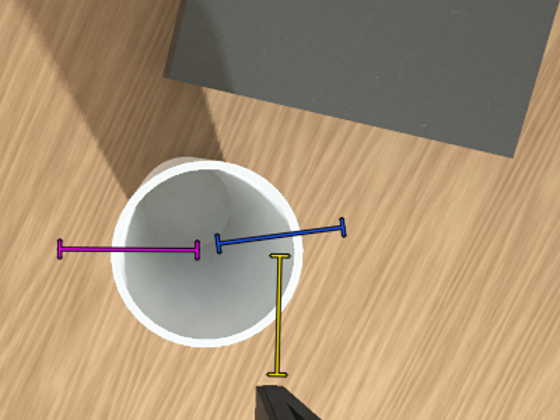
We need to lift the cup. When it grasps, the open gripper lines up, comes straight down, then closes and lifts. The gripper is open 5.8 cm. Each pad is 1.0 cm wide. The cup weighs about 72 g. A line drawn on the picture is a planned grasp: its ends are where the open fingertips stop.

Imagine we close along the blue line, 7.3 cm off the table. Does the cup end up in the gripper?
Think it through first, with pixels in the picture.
Open fingertips: (218, 243) and (342, 227)
Way in: clear.
The fingers overlap it by 2.2 cm from their tips.
Width at the pads: 0.6 cm
Once gripped, the pads press on it about 5° from head-on.
Weight: about 72 g
Center of mass: (194, 225), 3.8 cm horizontally from the middle of where it's gripped
The pads can hold that.
Answer: Yes
